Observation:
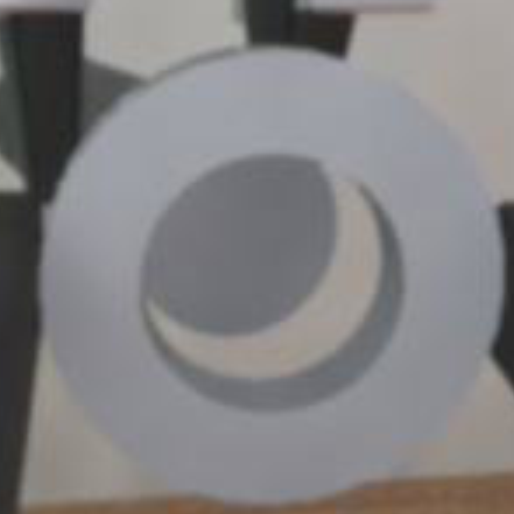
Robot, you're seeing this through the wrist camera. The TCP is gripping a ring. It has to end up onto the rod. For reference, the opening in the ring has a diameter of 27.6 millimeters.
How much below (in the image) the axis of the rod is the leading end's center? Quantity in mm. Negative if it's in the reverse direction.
2
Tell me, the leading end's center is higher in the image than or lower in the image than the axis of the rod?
Lower
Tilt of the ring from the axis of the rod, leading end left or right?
Right
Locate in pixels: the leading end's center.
(258, 261)
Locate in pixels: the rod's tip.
(235, 232)
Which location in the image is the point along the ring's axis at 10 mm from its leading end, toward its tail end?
(269, 281)
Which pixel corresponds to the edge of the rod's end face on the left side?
(129, 236)
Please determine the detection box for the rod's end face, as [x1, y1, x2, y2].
[130, 124, 337, 336]
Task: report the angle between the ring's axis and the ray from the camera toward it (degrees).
14°
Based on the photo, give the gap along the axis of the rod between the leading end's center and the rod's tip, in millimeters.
8 mm
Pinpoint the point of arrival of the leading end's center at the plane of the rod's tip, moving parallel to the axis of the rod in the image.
(237, 247)
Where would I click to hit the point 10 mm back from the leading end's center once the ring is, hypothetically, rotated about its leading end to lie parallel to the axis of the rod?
(288, 281)
